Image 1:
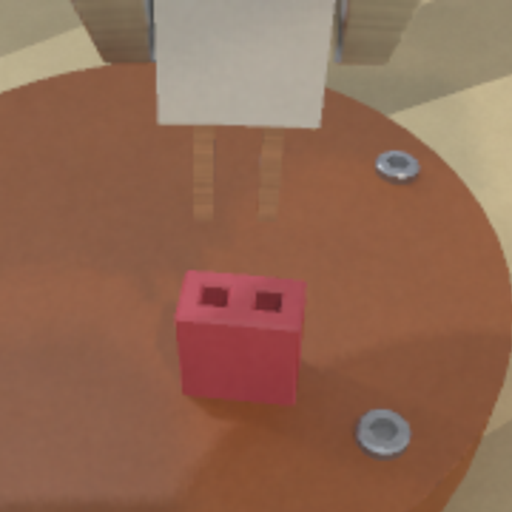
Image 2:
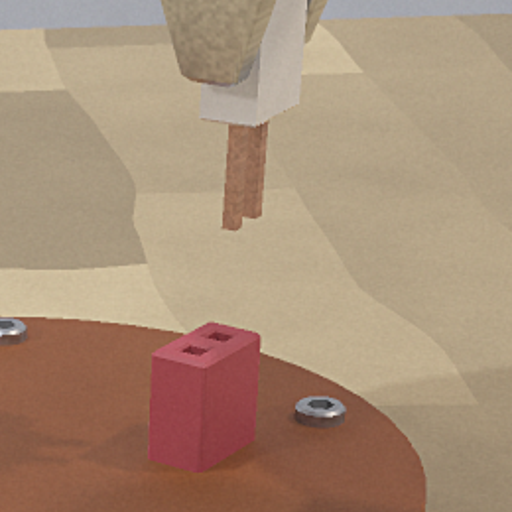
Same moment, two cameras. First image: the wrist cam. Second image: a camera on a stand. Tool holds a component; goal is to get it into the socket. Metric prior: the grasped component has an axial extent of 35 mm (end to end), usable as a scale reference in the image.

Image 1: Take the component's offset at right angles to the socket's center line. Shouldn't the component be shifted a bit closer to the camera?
No
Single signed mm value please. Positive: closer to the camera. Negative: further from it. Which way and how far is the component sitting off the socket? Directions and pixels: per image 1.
3.4
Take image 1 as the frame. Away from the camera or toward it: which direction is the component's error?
Toward the camera.
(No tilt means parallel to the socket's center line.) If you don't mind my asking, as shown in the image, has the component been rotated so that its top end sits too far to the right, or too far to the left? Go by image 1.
Its top end sits 1.8° too far to the right.
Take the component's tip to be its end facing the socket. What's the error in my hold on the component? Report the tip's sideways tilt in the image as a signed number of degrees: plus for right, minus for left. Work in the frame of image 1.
-1.8°
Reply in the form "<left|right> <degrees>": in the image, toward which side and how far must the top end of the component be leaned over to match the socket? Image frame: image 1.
left 1.8
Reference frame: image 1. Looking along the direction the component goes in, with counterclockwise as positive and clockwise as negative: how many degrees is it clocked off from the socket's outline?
6.7°
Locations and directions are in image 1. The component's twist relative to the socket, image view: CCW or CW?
CCW
